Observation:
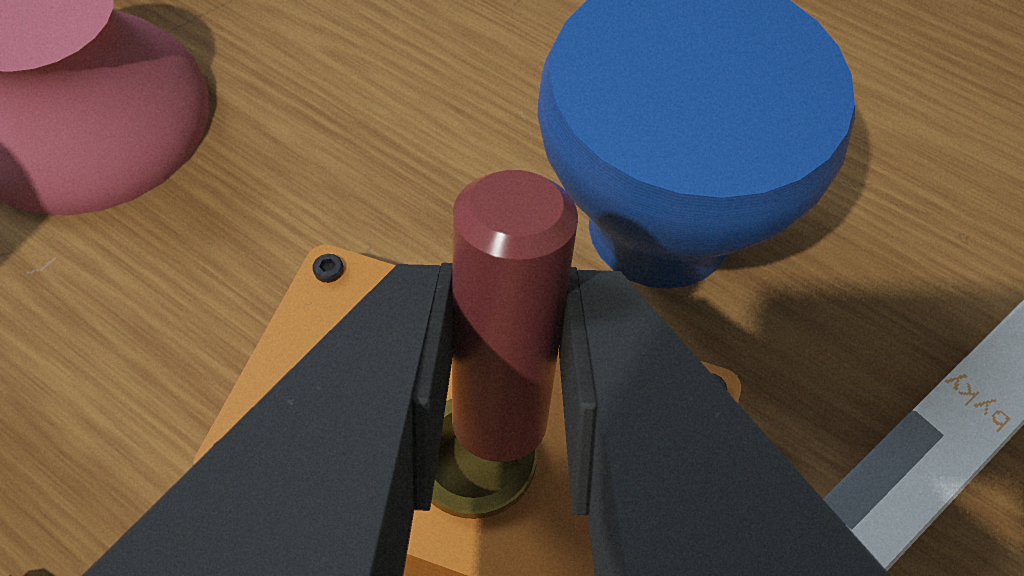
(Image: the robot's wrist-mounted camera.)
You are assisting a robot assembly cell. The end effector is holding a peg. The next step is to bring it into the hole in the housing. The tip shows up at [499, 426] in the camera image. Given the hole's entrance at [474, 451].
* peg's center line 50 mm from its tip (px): [515, 212]
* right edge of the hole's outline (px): [522, 449]
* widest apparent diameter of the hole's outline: 96 px
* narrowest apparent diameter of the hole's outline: 90 px
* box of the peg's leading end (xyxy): [464, 397, 534, 457]
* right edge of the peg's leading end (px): [534, 426]
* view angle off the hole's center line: 21 degrees
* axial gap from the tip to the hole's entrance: 8.4 mm
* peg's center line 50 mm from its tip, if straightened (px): [501, 266]
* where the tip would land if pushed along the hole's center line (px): [498, 445]

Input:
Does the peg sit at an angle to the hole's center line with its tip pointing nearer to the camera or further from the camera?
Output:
nearer

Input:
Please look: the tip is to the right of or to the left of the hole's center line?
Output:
right

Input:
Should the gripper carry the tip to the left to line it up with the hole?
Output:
yes

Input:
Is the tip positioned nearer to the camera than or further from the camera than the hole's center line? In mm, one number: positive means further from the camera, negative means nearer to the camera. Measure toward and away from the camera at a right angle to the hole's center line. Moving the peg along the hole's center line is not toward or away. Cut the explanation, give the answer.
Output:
1.0

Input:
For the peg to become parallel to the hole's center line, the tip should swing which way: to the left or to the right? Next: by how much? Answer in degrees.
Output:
right, 2 degrees
